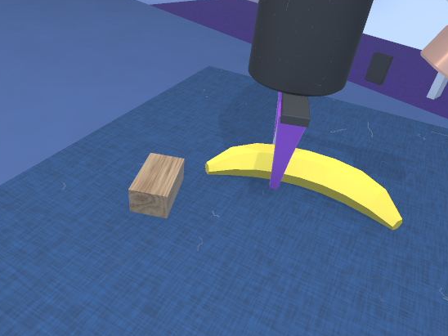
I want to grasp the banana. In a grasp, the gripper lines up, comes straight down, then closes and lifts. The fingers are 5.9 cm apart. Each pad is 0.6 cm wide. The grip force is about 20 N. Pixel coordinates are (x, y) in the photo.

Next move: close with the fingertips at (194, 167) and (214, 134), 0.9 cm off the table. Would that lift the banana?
No.
